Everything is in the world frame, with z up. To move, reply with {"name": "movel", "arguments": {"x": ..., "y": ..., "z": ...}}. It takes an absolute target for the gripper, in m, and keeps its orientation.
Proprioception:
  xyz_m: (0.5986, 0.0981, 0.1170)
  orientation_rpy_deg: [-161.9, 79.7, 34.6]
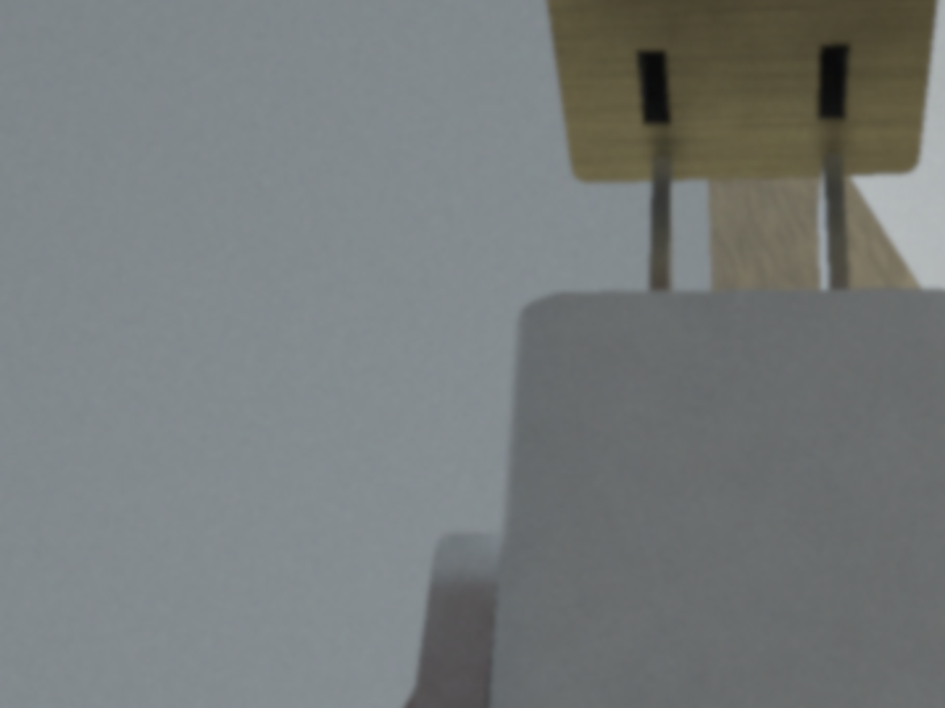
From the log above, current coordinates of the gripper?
(0.5986, 0.0981, 0.1170)
